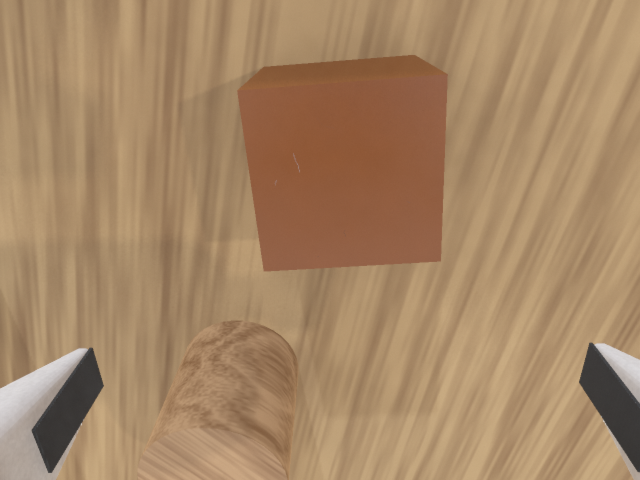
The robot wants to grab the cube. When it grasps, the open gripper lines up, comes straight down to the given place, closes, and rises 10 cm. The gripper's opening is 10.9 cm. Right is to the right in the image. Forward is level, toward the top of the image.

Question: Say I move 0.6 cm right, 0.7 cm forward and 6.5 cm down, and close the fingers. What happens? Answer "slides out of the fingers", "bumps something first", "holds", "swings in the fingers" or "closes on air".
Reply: holds
